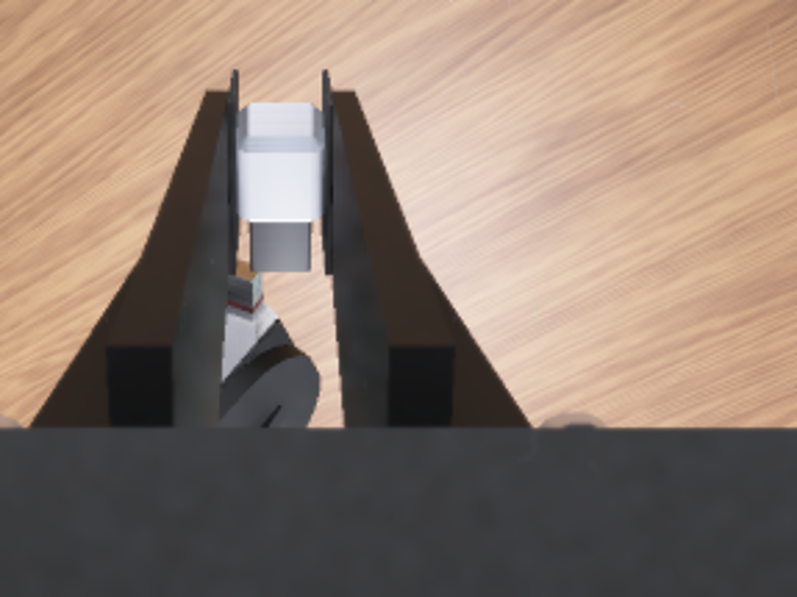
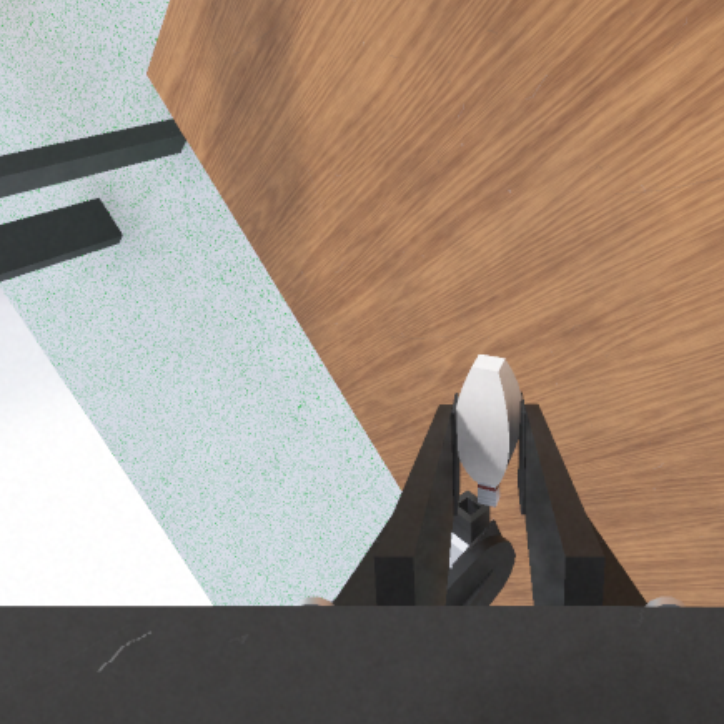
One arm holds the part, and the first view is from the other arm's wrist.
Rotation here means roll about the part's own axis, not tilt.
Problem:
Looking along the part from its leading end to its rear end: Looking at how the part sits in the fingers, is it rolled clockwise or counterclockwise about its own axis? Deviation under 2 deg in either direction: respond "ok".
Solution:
Counterclockwise
